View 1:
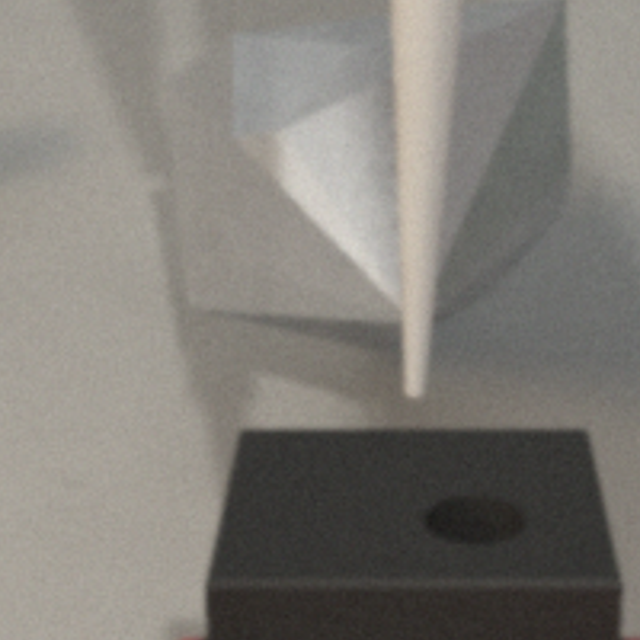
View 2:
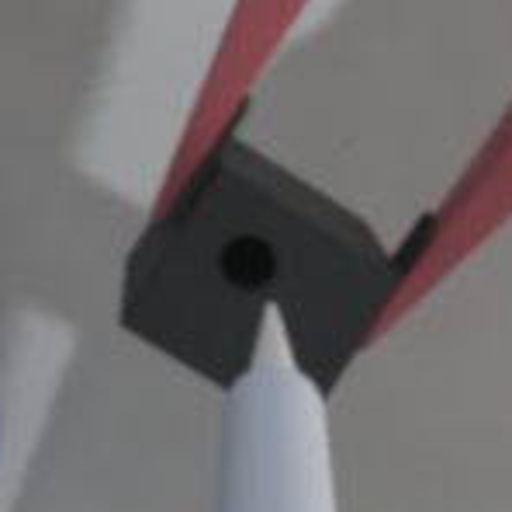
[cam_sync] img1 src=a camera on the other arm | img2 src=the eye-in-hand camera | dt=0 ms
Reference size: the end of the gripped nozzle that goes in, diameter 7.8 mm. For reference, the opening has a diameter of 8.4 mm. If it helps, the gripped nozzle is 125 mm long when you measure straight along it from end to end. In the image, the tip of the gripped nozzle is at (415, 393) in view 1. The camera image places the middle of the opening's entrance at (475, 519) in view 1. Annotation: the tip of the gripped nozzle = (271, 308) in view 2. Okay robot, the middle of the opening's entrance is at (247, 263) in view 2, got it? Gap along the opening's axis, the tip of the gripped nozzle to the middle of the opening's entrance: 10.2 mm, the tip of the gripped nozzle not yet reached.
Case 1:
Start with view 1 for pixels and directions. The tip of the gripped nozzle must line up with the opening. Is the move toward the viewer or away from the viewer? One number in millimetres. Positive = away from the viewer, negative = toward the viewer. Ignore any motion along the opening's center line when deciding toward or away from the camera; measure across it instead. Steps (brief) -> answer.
Tip at (415, 393), opening at (475, 519)
Gap along the axis ≈ 10.2 mm
Pushed straight in, it lands at (415, 506)
Its miss has a component of 12.5 px away from the viewer
Scale that way ≈ 5.67 px/mm
Offset = 12.5 / 5.67 = 2.2 mm
Final answer: -2.2
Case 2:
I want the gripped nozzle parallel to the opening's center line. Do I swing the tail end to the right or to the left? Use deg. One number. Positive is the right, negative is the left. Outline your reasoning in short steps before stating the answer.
Tip at (415, 393)
30 mm back along its center line: (426, 23)
If it were straight, that would be at (415, 26)
The difference has a component of 11.1 px to the right
At about 13.24 px/mm, that's 11.1 / 13.24 = 0.8 mm
Its tail end leans asin(0.8 / 30) = 2° that way, so its tip points to the left
Final answer: -2
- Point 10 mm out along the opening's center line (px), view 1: (476, 407)
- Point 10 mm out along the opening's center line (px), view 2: (250, 276)
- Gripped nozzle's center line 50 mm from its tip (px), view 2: (273, 410)
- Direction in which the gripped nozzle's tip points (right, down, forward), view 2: [-0.01, -0.20, 0.98]
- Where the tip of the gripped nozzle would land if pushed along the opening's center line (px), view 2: (267, 294)
